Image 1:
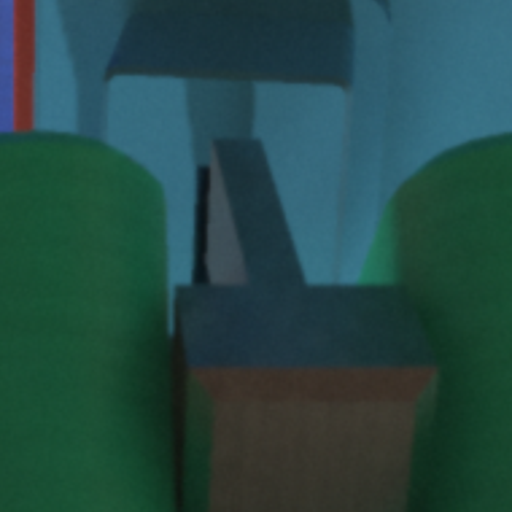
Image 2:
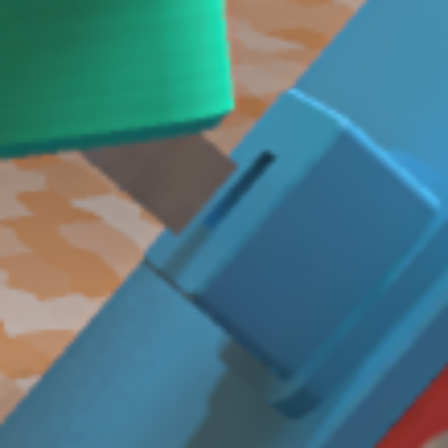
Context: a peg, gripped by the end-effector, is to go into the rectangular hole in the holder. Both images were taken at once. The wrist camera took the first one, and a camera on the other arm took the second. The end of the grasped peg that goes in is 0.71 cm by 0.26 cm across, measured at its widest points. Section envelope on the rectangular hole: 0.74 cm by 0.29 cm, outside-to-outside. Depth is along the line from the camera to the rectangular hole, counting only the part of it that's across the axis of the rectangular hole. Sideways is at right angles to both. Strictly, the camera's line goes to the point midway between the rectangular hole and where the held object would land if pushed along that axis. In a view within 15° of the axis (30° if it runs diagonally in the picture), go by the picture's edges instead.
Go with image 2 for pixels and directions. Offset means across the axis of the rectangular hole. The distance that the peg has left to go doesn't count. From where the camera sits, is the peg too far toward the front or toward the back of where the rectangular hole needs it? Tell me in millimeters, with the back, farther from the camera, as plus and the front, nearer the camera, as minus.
+1 mm
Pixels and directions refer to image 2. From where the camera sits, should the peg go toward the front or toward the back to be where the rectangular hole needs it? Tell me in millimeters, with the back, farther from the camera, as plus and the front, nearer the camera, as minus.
-1 mm
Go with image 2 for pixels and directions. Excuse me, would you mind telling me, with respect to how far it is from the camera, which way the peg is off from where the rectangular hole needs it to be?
Too far from the camera
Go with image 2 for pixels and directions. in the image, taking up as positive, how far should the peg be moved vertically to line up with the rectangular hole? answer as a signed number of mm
+2 mm
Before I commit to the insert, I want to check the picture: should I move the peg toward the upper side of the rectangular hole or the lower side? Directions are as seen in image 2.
Move it toward the upper side in the picture.
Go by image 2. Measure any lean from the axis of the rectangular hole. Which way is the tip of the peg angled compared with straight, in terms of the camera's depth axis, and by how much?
Toward the camera, 9°
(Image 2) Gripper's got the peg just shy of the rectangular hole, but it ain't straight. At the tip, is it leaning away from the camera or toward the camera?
Toward
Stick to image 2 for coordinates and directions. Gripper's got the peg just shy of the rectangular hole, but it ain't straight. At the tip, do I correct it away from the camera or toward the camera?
Away
